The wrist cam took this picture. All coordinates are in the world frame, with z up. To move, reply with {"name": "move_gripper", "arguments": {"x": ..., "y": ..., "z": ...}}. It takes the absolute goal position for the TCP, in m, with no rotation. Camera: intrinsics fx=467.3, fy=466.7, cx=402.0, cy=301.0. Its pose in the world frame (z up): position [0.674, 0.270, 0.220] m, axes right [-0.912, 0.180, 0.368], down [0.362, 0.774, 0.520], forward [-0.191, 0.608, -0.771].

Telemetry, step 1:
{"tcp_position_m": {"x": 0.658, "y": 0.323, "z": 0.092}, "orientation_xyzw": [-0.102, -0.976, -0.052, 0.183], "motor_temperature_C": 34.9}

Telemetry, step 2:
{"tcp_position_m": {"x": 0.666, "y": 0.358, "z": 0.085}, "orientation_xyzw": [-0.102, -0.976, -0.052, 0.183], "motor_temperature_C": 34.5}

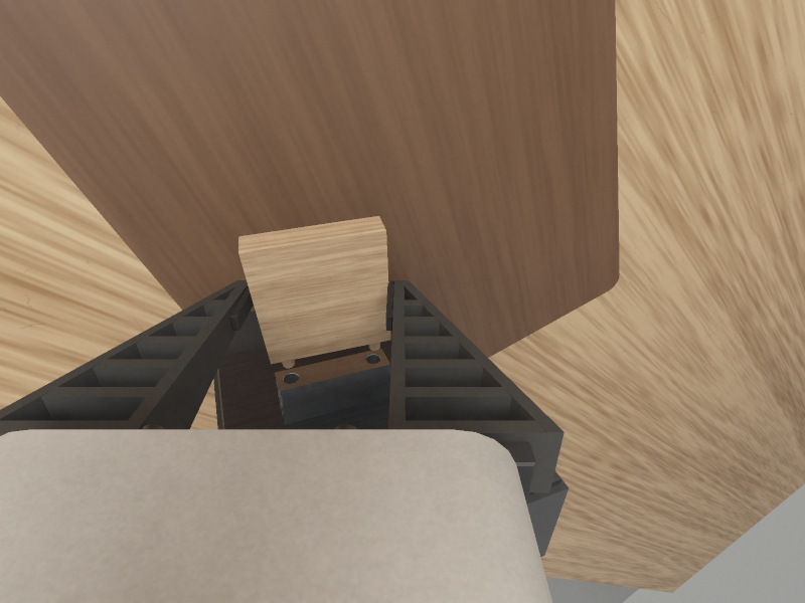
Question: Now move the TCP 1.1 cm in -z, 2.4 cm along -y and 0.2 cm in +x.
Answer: {"name": "move_gripper", "arguments": {"x": 0.668, "y": 0.334, "z": 0.074}}

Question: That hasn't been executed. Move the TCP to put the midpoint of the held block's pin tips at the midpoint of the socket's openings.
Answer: {"name": "move_gripper", "arguments": {"x": 0.667, "y": 0.364, "z": 0.085}}

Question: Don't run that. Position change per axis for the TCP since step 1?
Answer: {"x": 0.008, "y": 0.035, "z": -0.007}

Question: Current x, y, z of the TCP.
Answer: {"x": 0.666, "y": 0.358, "z": 0.085}
